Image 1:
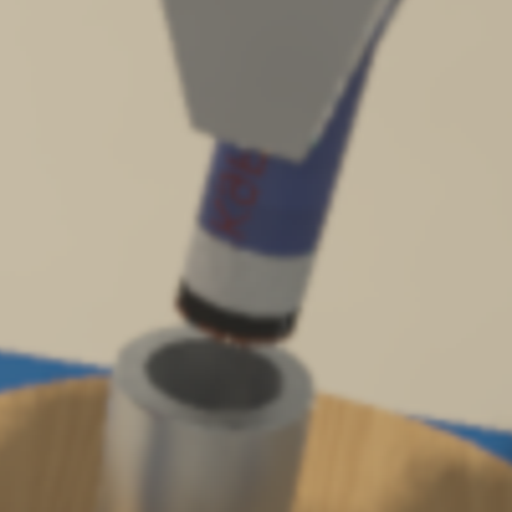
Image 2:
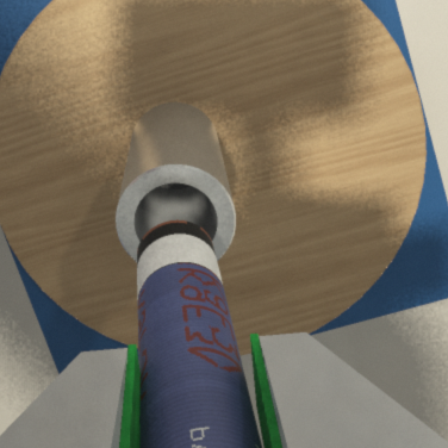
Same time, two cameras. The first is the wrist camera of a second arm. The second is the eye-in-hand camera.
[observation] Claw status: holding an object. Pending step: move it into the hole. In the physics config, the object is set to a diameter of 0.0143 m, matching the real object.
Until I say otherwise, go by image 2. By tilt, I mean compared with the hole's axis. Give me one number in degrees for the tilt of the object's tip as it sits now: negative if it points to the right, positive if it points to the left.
+5°

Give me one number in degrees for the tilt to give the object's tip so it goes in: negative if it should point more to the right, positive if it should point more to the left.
-5°

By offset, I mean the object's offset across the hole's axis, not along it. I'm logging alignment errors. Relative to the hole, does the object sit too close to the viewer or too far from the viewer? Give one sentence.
It sits too far from the viewer.

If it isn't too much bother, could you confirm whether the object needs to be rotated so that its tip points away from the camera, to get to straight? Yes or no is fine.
Yes

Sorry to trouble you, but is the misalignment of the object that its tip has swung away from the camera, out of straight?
No

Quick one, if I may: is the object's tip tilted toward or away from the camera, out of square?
Toward
